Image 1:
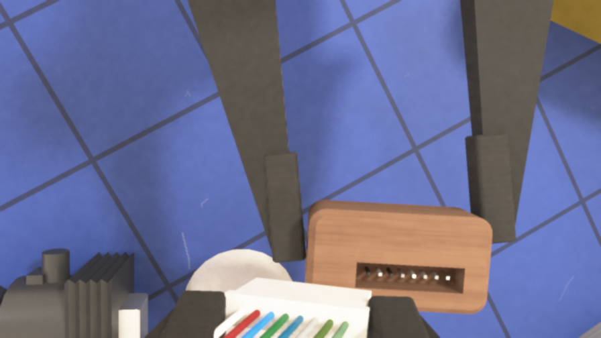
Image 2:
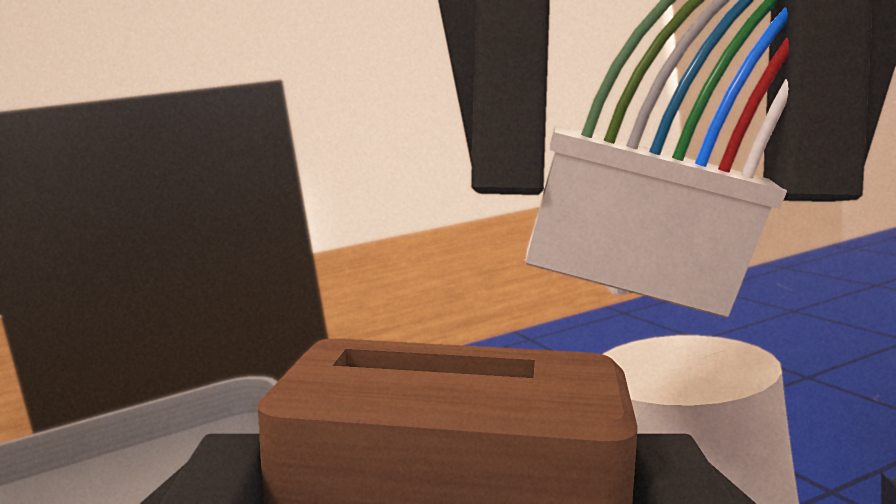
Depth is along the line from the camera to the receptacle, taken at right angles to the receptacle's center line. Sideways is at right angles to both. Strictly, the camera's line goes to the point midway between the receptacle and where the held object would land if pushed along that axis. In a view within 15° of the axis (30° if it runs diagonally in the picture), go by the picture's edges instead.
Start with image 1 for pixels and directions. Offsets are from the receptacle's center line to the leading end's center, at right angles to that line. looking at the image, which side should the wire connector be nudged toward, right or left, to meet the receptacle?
right
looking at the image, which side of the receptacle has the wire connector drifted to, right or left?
left
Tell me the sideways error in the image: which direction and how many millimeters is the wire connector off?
Left, 20.3 mm
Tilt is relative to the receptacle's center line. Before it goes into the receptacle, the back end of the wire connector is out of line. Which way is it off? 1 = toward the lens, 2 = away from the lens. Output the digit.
1
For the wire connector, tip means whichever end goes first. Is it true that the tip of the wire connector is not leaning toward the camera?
Yes
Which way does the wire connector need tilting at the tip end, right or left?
Left
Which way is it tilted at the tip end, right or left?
right
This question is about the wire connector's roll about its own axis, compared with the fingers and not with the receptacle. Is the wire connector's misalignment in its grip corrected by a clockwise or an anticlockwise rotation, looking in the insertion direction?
Anticlockwise
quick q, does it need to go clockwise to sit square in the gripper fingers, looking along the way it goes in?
no
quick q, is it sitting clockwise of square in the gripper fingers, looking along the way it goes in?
yes
